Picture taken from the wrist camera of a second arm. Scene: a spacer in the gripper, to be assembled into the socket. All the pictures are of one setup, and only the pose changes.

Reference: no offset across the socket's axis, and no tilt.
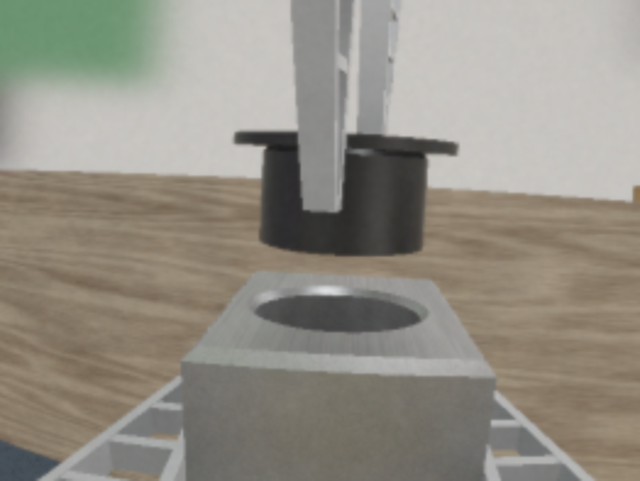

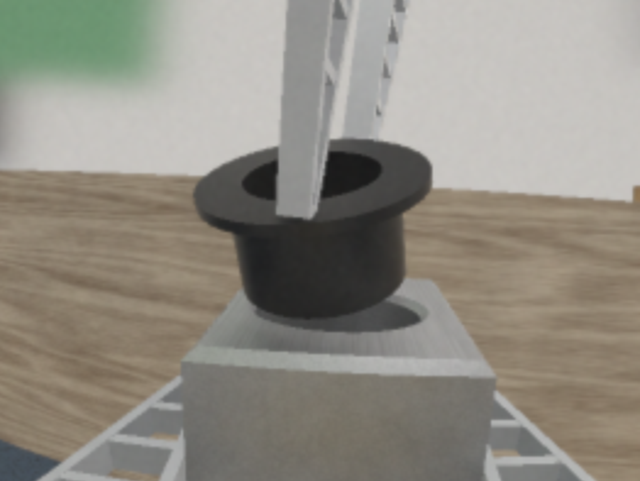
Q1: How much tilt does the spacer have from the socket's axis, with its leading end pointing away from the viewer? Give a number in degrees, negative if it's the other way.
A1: 18
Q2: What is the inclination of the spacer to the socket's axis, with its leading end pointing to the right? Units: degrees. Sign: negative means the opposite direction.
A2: 8
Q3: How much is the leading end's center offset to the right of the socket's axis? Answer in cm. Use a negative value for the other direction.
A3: -0.3
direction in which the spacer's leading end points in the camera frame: [0.09, 0.90, 0.42]

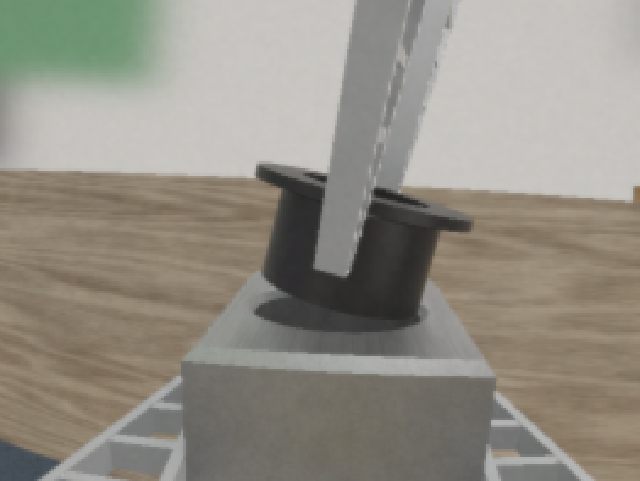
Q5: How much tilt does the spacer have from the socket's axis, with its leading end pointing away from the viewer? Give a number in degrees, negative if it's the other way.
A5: 1
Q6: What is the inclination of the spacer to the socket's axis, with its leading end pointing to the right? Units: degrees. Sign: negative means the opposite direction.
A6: -12
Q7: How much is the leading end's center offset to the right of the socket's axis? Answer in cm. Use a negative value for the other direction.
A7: 0.0
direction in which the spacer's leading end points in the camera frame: [-0.25, 0.96, 0.14]

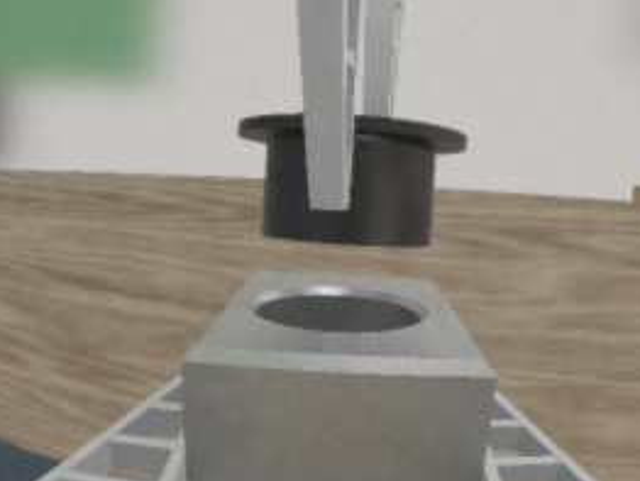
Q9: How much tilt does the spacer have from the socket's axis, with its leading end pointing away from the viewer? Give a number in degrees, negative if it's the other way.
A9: -4
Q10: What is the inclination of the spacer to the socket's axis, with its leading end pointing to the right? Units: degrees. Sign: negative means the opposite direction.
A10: -1
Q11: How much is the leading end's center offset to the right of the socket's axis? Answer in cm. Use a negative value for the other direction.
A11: 0.1
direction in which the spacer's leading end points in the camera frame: [-0.06, 1.00, 0.04]

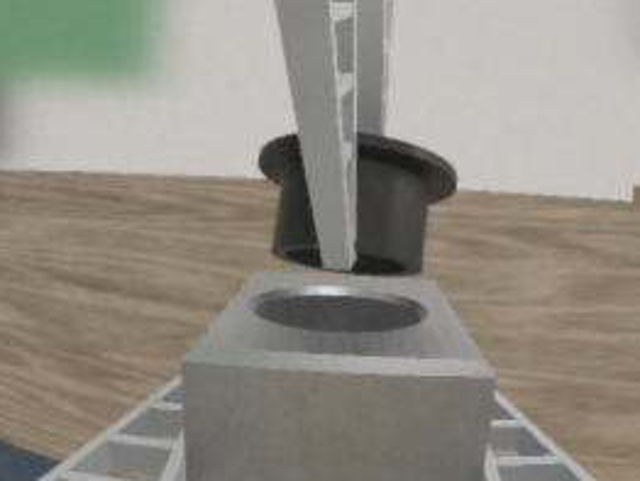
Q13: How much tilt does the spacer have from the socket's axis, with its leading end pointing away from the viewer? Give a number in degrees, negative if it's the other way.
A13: -20
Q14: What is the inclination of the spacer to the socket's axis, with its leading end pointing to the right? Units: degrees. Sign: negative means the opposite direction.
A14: -4
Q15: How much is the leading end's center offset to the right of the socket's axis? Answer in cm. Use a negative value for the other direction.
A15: 0.1
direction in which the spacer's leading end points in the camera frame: [-0.12, 0.97, -0.22]

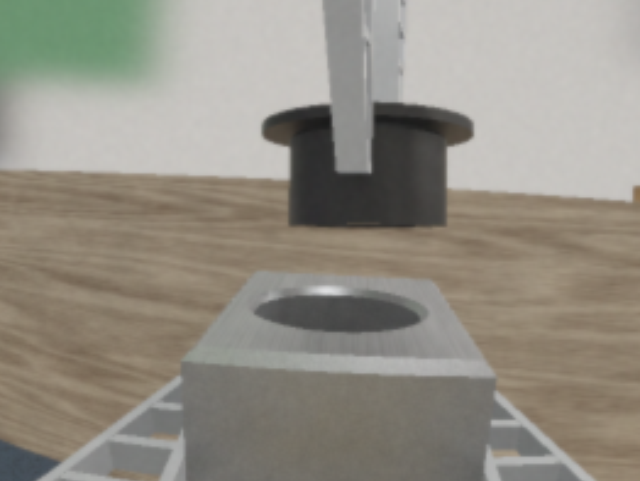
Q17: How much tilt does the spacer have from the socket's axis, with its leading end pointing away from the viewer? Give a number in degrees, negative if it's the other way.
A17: -8
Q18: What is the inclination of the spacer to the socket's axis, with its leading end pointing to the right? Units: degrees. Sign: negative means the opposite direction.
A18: 3
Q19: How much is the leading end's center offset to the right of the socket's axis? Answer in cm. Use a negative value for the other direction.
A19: 0.4
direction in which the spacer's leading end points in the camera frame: [0.00, 1.00, -0.02]
